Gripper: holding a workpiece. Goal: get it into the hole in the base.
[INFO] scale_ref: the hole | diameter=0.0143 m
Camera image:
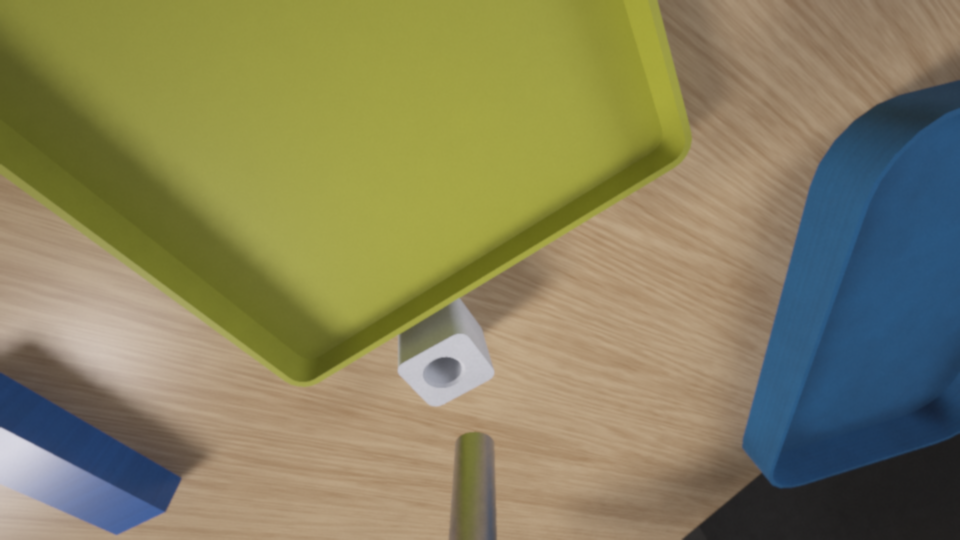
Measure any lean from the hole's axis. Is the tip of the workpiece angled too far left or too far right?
Too far right
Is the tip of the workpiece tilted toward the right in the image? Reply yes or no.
yes
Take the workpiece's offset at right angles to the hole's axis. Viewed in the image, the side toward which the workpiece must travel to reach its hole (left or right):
Left
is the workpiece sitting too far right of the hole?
yes
